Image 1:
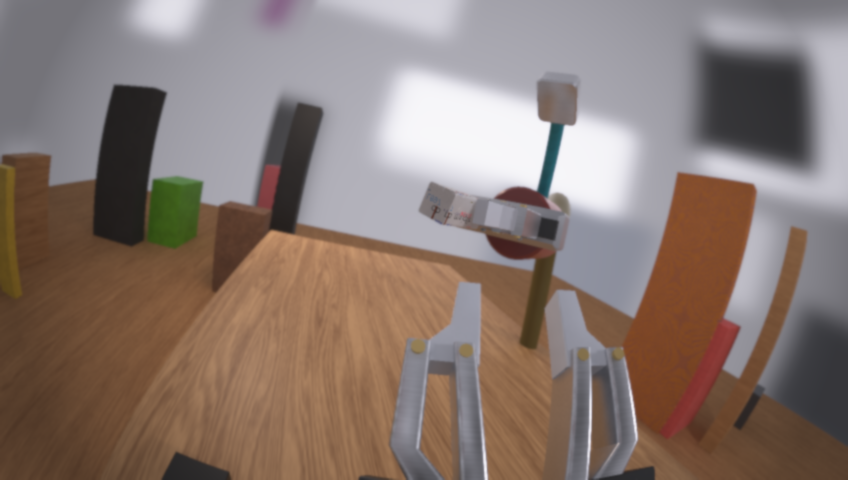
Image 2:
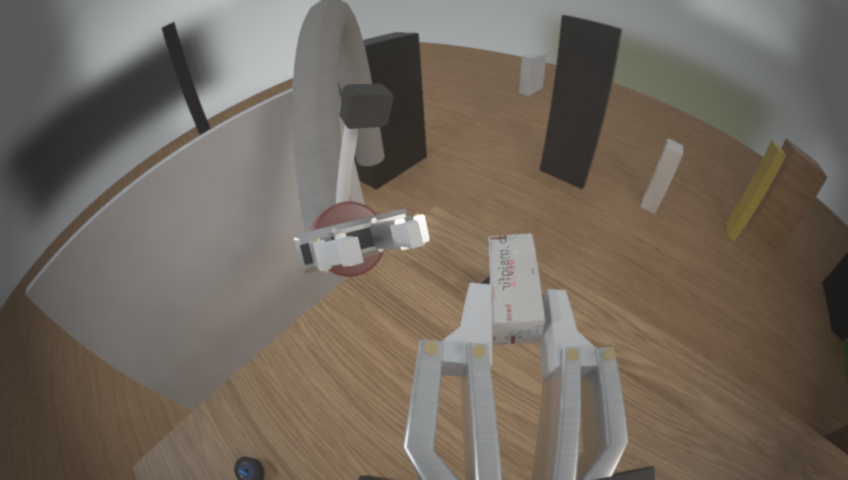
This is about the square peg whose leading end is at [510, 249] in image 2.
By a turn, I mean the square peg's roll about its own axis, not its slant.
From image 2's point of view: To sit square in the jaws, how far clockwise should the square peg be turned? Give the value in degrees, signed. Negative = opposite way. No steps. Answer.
+14

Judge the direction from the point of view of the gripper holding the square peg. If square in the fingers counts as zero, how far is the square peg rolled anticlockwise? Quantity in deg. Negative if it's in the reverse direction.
+14

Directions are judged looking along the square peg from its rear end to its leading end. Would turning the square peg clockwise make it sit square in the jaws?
yes
